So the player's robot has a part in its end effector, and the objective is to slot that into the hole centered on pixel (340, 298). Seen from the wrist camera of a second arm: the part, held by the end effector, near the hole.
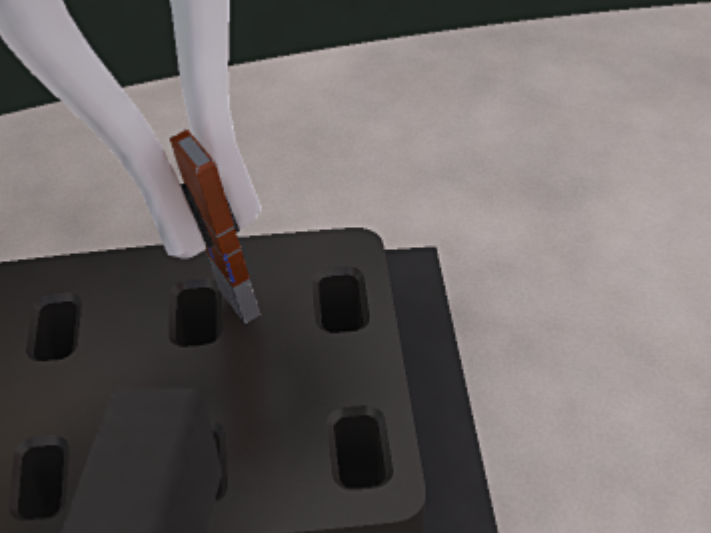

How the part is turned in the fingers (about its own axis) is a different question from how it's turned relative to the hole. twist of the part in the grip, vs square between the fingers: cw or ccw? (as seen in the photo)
cw
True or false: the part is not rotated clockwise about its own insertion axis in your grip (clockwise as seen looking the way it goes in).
False
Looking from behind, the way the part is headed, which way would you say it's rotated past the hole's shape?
Counterclockwise.
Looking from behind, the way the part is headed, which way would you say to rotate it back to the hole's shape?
Clockwise.
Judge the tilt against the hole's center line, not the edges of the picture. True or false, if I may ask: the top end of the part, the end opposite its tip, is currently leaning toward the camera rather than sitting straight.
True
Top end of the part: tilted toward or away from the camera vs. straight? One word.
toward
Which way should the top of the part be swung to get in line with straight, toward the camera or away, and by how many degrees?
Away from the camera, 4.2°
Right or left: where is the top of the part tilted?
left
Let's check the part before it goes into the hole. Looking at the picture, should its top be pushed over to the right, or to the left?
Right
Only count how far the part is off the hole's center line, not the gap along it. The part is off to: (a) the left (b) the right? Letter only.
a
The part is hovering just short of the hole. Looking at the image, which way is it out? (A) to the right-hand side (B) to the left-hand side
B
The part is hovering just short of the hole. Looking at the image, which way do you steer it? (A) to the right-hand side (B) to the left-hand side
A
